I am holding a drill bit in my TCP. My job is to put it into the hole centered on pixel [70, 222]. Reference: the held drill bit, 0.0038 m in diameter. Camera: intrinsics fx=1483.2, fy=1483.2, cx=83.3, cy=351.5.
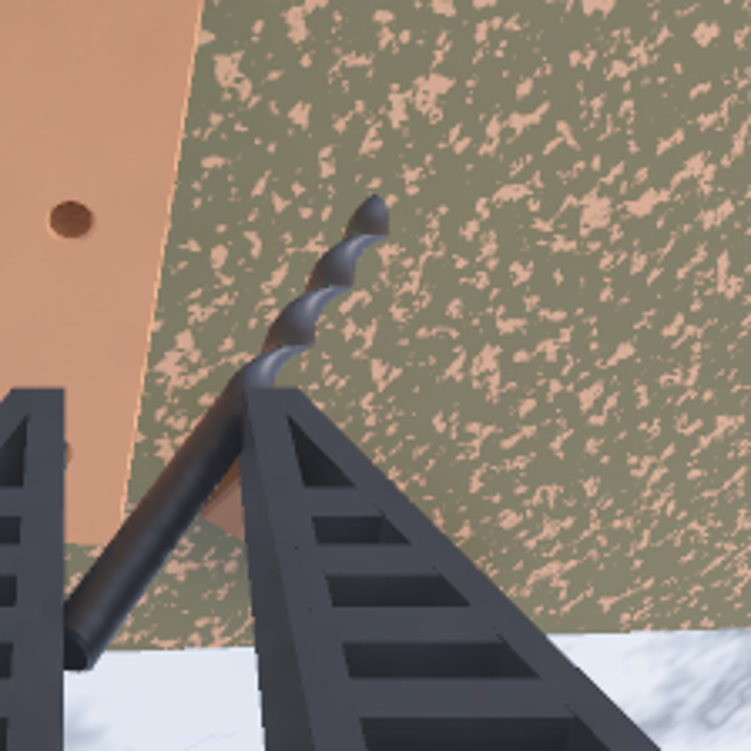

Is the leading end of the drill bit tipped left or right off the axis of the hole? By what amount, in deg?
Right, 26.9°

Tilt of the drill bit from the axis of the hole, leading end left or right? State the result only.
Right

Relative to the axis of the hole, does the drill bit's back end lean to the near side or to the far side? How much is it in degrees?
Near side, 6.8°

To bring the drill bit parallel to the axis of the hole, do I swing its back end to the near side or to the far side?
Far side
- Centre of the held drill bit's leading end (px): [379, 213]
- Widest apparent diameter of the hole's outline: 44 px
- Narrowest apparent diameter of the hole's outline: 37 px
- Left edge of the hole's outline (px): [49, 225]
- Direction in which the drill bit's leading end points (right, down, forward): [0.46, -0.52, 0.72]
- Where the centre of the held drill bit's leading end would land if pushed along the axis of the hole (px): [370, 182]
